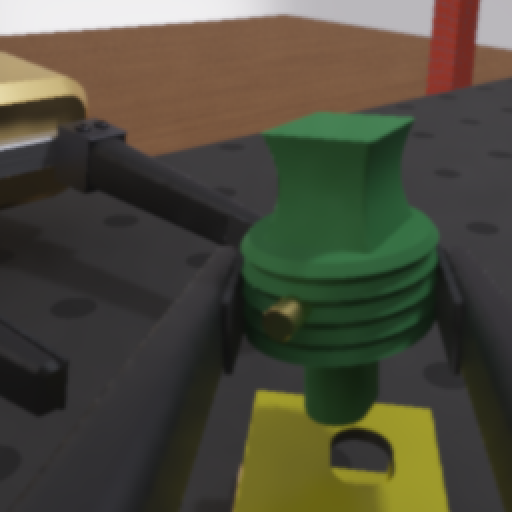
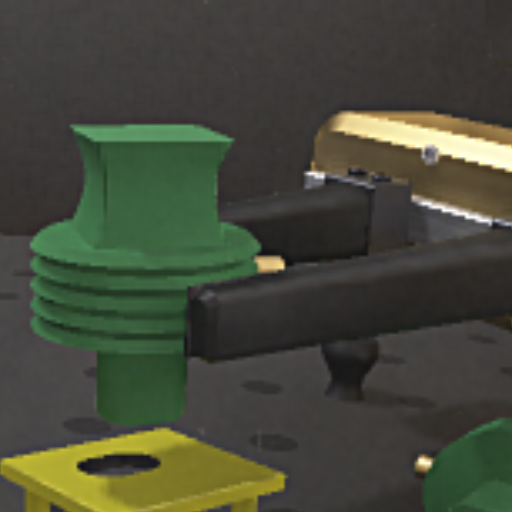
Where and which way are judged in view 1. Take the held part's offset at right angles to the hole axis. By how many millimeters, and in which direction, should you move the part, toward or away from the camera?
1 mm away from the camera
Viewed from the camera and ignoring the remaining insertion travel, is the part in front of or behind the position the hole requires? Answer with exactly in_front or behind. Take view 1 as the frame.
in_front
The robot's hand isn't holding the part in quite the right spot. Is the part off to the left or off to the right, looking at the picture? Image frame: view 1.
It's off to the left.
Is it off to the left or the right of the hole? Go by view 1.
left
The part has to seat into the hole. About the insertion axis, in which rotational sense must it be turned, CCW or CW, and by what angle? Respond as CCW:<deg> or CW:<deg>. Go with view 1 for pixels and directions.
CCW:21
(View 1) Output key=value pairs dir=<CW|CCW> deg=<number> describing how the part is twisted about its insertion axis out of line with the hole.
dir=CW deg=21
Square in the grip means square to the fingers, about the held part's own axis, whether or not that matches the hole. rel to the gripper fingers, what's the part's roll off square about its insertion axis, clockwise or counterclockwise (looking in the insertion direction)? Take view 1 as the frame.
clockwise
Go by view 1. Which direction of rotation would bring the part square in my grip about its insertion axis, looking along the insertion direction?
Counterclockwise
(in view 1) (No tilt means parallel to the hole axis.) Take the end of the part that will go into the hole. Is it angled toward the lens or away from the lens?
Toward the lens
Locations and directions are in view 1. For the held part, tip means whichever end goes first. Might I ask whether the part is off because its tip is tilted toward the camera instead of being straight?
Yes
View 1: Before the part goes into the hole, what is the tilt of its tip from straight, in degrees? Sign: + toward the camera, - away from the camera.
+4°
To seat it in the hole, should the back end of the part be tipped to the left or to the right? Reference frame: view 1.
right
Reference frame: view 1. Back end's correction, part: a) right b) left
a
